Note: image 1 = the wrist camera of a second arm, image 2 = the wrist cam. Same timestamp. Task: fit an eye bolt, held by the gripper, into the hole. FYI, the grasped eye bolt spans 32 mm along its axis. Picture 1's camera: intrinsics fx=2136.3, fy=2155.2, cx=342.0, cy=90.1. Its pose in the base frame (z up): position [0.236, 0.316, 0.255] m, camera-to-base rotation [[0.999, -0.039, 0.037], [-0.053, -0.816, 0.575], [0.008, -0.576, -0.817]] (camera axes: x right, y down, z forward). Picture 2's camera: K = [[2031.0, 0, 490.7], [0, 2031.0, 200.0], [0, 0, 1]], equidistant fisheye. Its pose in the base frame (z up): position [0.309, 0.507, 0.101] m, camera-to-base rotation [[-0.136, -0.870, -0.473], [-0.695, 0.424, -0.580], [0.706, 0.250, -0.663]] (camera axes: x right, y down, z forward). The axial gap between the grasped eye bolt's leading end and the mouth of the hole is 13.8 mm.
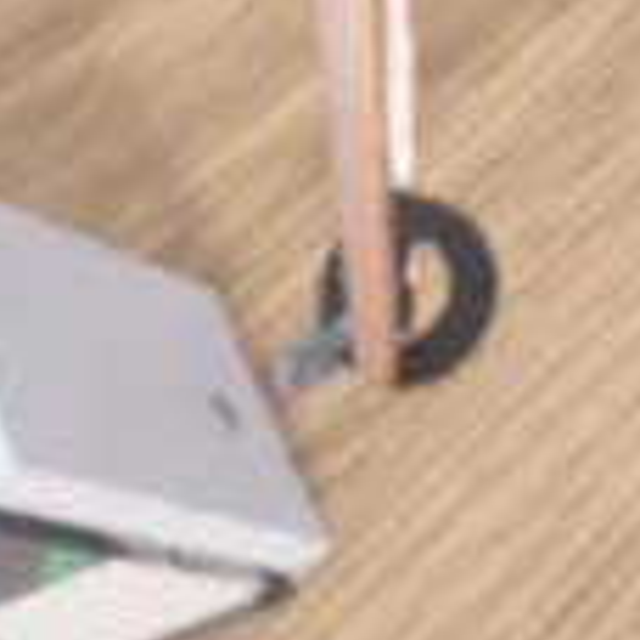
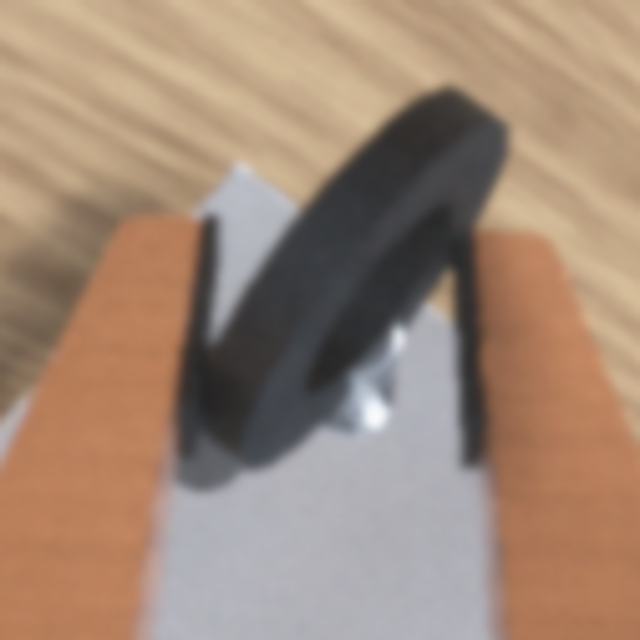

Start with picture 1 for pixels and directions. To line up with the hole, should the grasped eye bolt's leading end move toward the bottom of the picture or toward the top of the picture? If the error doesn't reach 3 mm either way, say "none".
none
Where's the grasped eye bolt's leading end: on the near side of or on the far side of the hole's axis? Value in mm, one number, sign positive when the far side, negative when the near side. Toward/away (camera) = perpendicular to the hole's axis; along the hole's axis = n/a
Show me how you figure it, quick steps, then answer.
Picture 1: tip at x=288, y=378, hole at x=225, y=411
Picture 2: tip at x=347, y=394, hole at x=203, y=449
Let g be the gap along the axis, d the offset away from picture 1's camera, and s the offset downward in picture 1
s ≈ 1.4 mm
In picture 1 it looks 8.9 mm out along the axis: 0.92 g + 0.38 d = 8.9
In picture 2 it looks 9.7 mm across the axis (right is positive): -0.93 d + 0.36 s = 9.7
Solving: g = 13.8 mm, d = -9.9 mm
So: -9.9
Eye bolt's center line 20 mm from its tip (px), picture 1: x=410, y=289
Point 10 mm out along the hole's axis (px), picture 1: x=282, y=370
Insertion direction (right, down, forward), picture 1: [-0.77, 0.59, 0.26]
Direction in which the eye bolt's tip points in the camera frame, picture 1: [-0.77, 0.59, 0.26]
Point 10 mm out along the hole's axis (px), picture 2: x=196, y=404
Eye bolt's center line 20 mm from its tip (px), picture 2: x=355, y=276
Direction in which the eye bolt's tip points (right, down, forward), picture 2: [-0.09, 0.41, 0.91]
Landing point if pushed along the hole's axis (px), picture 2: x=343, y=457
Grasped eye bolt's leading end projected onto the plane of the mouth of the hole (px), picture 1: x=207, y=438
